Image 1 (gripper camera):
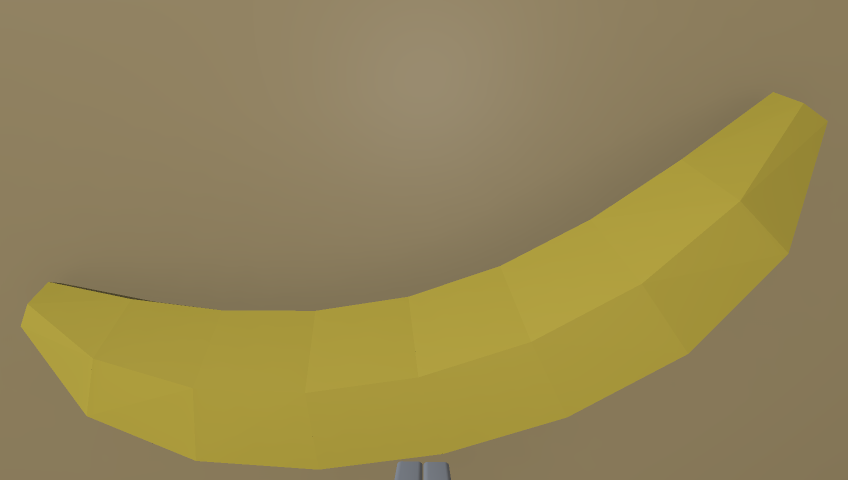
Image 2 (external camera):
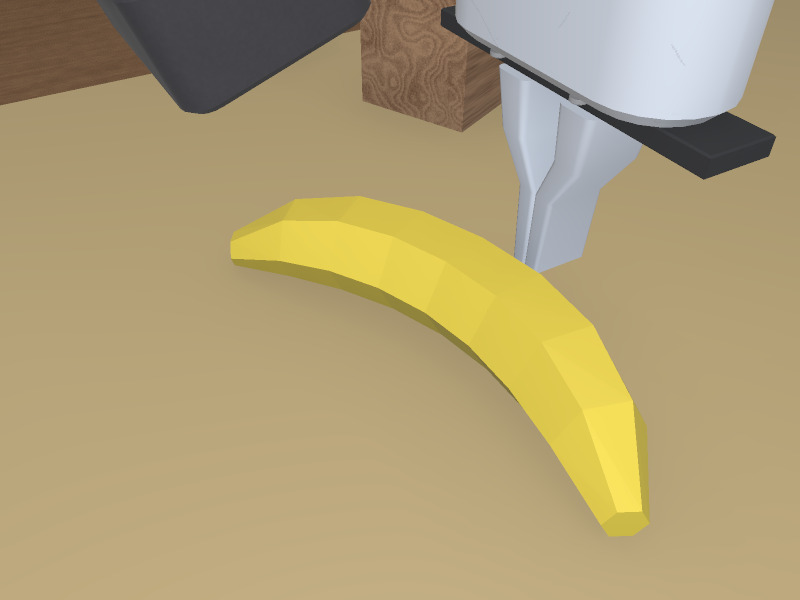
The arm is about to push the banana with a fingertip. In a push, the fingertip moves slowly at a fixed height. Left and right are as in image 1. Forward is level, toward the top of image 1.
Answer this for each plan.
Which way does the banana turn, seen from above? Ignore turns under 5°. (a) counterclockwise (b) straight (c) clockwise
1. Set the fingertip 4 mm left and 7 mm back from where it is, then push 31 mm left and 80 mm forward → c
